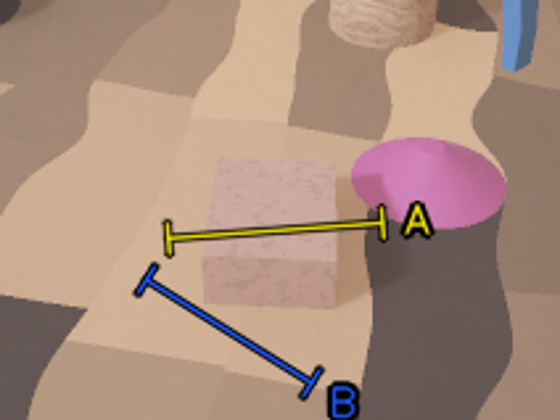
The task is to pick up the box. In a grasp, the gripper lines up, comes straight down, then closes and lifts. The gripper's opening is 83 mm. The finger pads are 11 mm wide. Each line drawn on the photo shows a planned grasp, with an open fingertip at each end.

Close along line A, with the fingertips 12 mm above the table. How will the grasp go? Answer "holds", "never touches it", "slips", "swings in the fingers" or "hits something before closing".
holds
